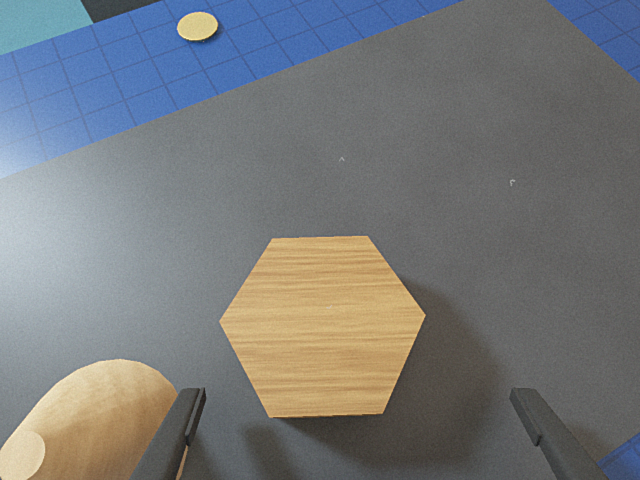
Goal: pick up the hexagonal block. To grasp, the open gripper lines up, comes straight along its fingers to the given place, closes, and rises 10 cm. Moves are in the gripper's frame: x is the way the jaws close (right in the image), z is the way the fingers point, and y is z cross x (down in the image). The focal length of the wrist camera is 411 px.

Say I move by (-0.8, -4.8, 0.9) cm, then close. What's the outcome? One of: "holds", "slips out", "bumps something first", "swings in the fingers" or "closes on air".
closes on air

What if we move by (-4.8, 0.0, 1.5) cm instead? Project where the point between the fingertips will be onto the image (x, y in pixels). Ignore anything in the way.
(228, 361)

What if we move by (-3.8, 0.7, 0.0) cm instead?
(249, 406)

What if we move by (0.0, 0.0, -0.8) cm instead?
(360, 412)

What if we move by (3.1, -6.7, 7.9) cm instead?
(417, 147)
